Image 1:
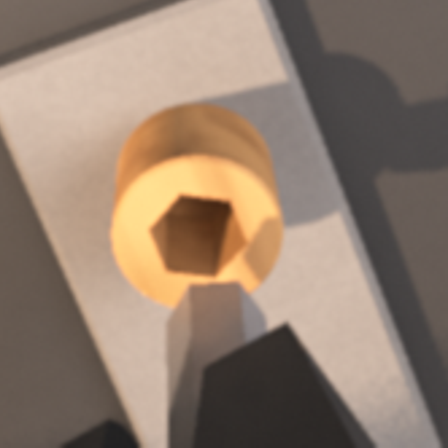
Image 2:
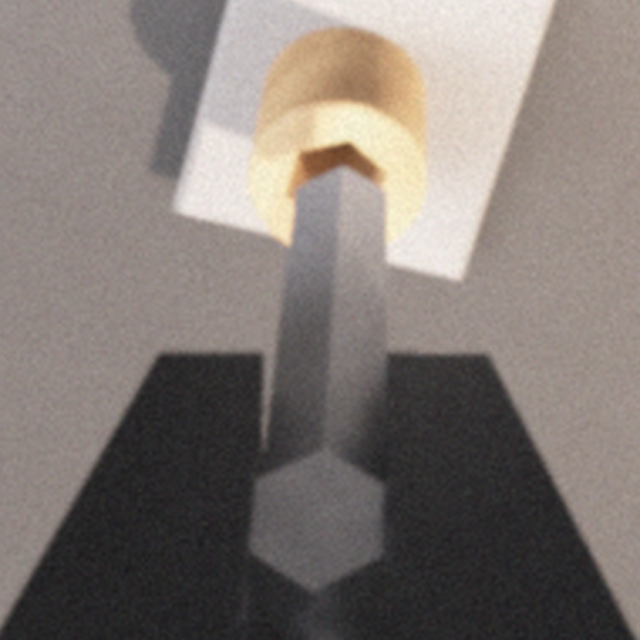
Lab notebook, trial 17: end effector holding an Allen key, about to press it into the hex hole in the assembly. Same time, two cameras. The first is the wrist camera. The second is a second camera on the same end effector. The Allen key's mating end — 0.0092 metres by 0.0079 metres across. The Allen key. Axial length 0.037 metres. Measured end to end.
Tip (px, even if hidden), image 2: (341, 208)
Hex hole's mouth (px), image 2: (336, 184)
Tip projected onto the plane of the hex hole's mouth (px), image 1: (212, 269)
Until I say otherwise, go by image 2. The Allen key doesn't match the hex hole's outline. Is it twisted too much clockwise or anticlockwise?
anticlockwise
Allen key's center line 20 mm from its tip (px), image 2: (327, 409)
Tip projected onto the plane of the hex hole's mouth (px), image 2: (346, 148)
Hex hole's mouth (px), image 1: (198, 236)
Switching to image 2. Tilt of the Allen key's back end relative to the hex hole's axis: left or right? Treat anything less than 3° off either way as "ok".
ok
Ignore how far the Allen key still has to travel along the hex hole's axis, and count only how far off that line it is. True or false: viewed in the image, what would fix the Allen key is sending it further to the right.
False
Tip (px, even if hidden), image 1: (215, 315)
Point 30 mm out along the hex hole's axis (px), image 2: (307, 494)
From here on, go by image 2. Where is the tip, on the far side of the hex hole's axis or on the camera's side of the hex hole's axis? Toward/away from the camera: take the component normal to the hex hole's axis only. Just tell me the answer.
Camera's side
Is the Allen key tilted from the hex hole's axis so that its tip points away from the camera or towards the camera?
Away
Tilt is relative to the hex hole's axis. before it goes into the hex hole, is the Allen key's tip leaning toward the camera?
no
